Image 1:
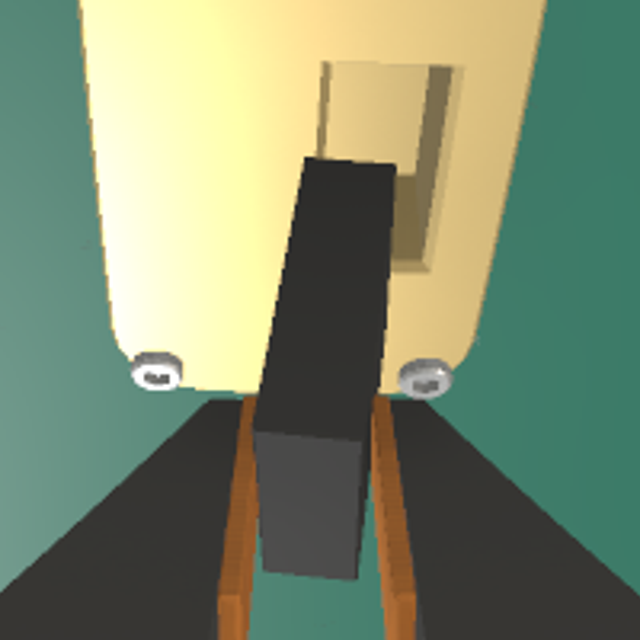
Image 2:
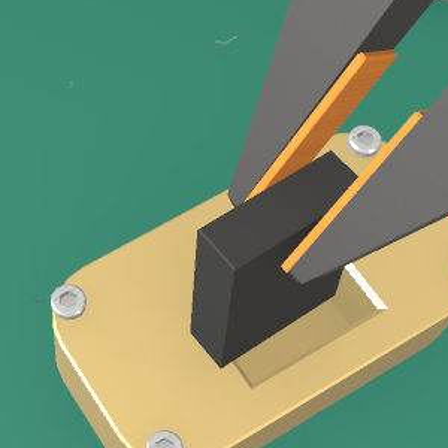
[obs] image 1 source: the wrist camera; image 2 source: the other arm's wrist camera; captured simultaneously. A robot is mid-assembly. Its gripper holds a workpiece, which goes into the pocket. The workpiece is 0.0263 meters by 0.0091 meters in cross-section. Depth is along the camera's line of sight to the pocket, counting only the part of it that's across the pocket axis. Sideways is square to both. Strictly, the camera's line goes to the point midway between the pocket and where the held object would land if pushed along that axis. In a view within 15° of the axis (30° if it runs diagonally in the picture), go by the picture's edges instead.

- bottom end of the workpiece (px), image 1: (348, 247)
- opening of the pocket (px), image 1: (381, 177)
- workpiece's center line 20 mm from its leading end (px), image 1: (326, 399)
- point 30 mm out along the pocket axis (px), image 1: (395, 415)
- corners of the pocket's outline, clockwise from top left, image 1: (331, 69), (454, 73), (423, 267), (317, 265)
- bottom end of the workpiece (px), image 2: (262, 314)
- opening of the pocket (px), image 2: (298, 318)
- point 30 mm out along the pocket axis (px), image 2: (337, 243)
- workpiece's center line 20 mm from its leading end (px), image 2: (275, 253)
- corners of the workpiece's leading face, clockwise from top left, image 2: (190, 333), (302, 262), (334, 296), (220, 369)
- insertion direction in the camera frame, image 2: [-0.01, 0.39, 0.92]
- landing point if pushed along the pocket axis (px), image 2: (259, 323)
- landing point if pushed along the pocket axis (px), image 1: (347, 220)
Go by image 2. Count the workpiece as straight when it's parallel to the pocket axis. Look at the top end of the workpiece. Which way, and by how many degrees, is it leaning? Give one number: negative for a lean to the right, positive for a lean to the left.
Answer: +6°
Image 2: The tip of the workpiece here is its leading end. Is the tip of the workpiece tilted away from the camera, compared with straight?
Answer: No
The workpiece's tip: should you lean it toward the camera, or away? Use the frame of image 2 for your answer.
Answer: away
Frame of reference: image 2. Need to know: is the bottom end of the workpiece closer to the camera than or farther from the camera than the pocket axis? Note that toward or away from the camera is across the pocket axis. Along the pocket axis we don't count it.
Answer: closer
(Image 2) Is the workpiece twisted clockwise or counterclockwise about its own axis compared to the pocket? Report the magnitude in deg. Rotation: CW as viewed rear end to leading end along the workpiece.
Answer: 3° counterclockwise
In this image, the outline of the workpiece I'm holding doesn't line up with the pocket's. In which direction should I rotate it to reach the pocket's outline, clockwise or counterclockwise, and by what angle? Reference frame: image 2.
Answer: Clockwise, 3°.
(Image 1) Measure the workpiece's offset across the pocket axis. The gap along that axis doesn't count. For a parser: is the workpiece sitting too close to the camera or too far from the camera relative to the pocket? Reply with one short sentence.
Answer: It is too far from the camera.
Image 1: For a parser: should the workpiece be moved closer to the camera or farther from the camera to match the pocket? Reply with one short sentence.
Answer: It should be moved closer to the camera.
